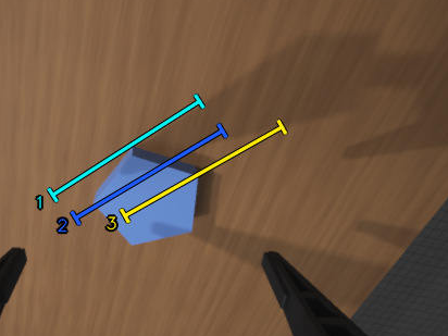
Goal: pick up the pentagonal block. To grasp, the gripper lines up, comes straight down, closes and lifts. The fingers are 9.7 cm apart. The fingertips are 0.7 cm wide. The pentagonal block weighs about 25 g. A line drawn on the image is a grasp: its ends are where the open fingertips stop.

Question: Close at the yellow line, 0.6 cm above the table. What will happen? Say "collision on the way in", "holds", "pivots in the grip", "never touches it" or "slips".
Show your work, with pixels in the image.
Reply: Open fingertips: [125, 215] and [281, 127]
Way in: a finger hits the pentagonal block at [120, 218].
Answer: collision on the way in
